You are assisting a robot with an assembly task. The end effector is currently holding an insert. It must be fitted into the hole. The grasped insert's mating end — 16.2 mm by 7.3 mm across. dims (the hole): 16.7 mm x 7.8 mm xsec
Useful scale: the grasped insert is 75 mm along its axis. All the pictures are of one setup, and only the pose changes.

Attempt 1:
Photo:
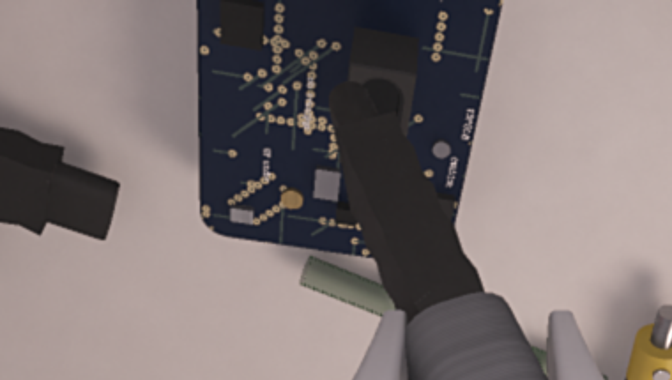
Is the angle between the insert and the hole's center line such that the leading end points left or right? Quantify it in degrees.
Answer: 21 deg left
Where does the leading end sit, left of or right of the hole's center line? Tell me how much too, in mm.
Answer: 4.6 mm left
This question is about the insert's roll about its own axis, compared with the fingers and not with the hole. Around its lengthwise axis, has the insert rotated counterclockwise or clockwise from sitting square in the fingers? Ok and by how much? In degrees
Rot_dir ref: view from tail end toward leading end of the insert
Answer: 2 deg counterclockwise
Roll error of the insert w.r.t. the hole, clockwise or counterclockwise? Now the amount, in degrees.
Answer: 15 deg counterclockwise
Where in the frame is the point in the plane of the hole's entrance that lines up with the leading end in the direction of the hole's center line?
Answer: [354, 95]

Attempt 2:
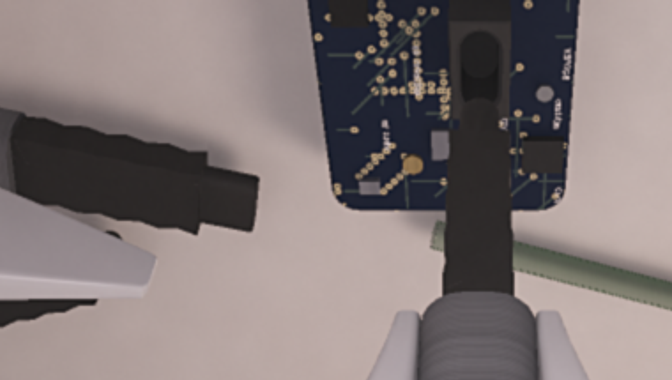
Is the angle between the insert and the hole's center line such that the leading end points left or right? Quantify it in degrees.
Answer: 0 deg
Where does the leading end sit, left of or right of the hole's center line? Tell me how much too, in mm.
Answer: 0.0 mm
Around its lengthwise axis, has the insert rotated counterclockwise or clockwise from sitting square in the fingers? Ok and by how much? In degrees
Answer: 0 deg
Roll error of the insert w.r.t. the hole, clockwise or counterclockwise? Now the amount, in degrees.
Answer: 0 deg
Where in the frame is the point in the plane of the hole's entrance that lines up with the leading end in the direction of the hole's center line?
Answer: [479, 73]
